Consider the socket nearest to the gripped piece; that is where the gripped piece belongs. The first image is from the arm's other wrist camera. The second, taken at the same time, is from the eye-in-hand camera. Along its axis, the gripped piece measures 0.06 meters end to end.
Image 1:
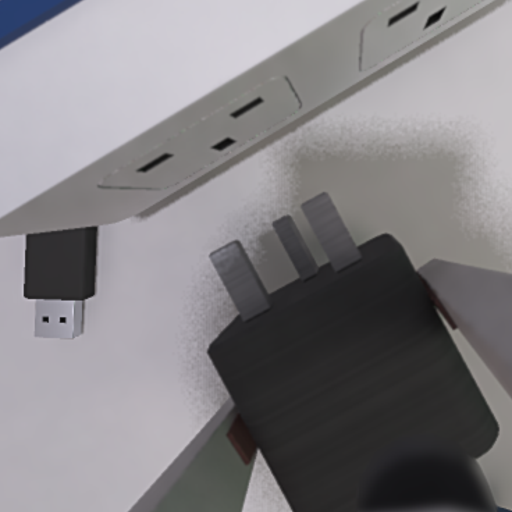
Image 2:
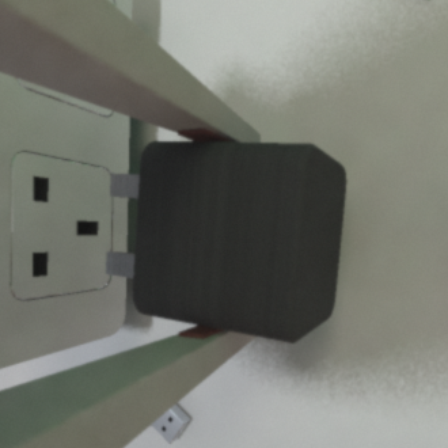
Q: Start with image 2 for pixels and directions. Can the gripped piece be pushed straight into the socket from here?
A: No. Tilt the gripped piece's rear end 3 deg up in the image, pivoting on its leading end. Shift the gripped piece 2 mm down in the image and 5 mm closer to the camera. Then slide it straight in.
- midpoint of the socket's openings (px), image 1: (214, 140)
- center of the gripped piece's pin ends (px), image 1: (275, 219)
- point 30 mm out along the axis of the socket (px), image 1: (283, 254)
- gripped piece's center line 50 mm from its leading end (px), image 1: (376, 406)
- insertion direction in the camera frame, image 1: [-0.51, -0.86, 0.00]
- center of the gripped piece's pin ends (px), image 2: (135, 225)
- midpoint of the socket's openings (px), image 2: (68, 227)
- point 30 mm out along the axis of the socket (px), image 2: (146, 232)
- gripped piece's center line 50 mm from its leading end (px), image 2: (287, 240)
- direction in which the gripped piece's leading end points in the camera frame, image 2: [-0.93, -0.11, 0.34]
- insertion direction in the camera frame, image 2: [-0.94, -0.06, 0.34]
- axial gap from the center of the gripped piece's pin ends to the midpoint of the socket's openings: 22 mm
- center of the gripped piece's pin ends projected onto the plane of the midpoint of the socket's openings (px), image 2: (80, 222)
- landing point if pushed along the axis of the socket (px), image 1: (227, 139)
